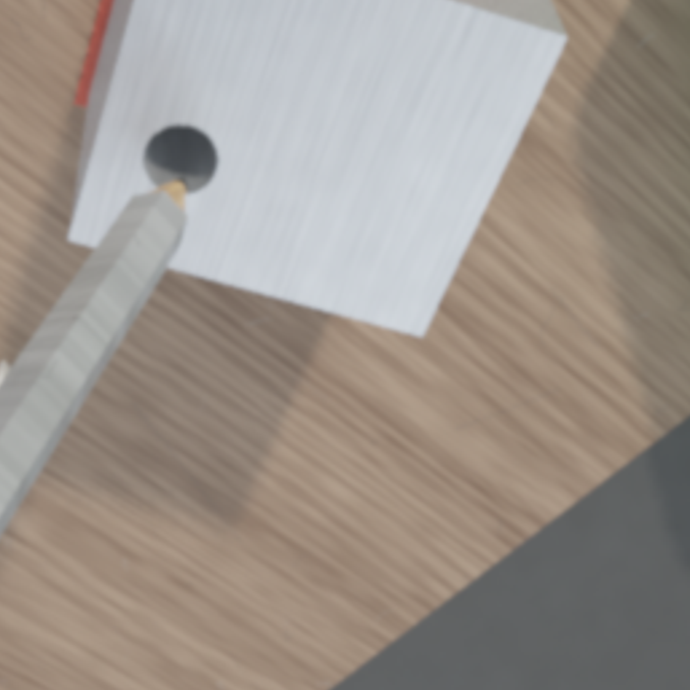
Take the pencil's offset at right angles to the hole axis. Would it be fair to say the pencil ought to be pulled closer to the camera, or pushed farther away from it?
pulled
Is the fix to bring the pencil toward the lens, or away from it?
Toward the lens, 0.7 mm.
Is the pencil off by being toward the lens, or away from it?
Away from the lens, 0.7 mm.
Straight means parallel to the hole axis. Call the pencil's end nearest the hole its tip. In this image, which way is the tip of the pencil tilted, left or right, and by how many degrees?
Right, 16 degrees
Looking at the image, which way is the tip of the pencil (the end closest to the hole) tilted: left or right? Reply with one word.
right
